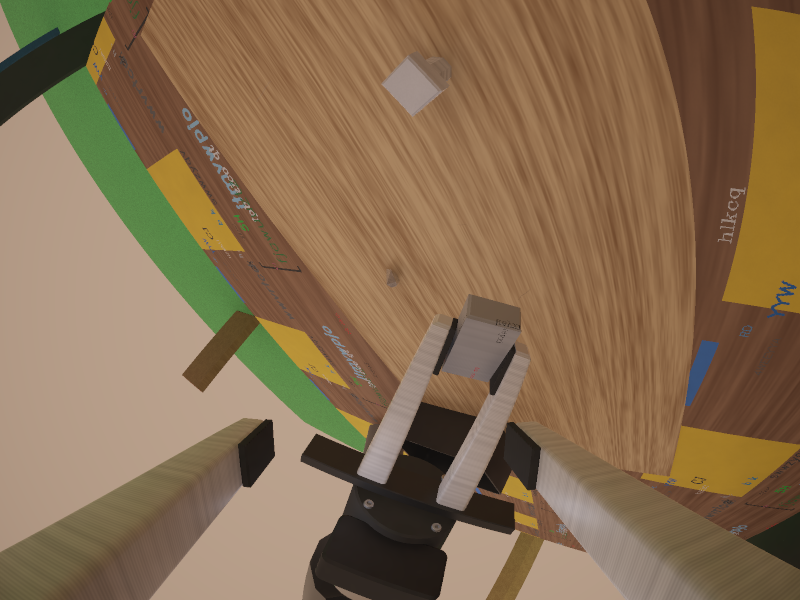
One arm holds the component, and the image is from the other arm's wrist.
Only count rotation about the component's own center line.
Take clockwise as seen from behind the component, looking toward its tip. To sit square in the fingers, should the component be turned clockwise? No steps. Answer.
no

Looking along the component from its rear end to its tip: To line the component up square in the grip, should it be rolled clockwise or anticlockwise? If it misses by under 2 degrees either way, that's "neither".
anticlockwise

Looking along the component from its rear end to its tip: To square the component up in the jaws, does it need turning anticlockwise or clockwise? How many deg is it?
7 degrees anticlockwise
